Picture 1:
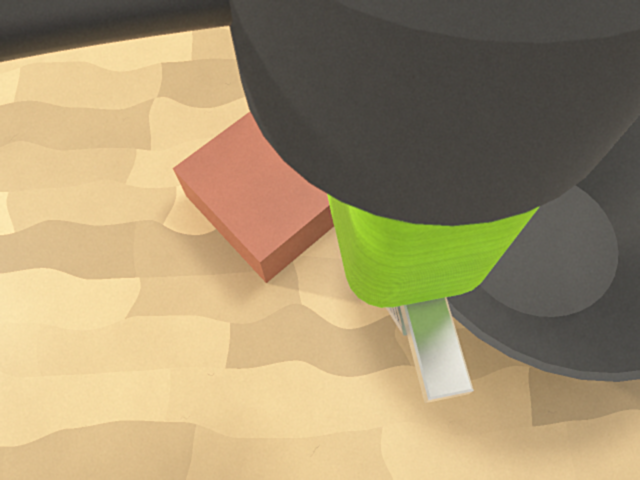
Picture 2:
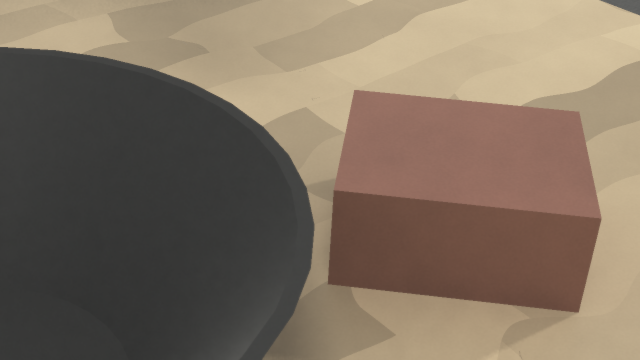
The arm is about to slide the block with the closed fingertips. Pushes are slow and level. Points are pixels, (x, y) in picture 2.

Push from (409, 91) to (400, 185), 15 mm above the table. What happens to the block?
It slides, and turns counterclockwise by about 20° (seen from above).
